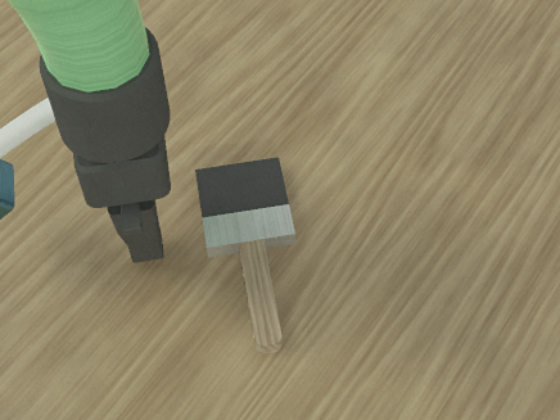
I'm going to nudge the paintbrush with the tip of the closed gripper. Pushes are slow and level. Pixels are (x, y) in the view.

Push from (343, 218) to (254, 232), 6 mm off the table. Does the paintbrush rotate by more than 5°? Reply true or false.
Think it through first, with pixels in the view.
In the view, it goes mostly left.
The center of mass is at (249, 232).
The push's line passes through the center of mass.
Pushing left, through the center of mass, slides it with almost no turn.
Answer: false
